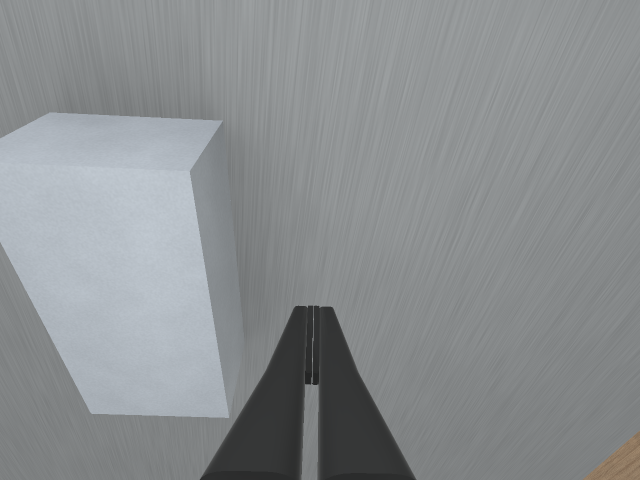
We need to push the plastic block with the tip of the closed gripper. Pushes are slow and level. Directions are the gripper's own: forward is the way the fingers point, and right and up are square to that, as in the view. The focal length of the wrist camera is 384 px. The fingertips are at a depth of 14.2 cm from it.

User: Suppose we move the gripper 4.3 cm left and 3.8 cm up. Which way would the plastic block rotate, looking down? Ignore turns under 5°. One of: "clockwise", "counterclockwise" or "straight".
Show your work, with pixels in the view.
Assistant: The push goes from [313, 311] to [179, 221].
In the view, it goes mostly left.
The center of mass is at [149, 282]. Projected to the push's height, it's at [145, 291].
The push's line passes above the center of mass.
Pushing left, above the center of mass, turns it counterclockwise.
Answer: counterclockwise
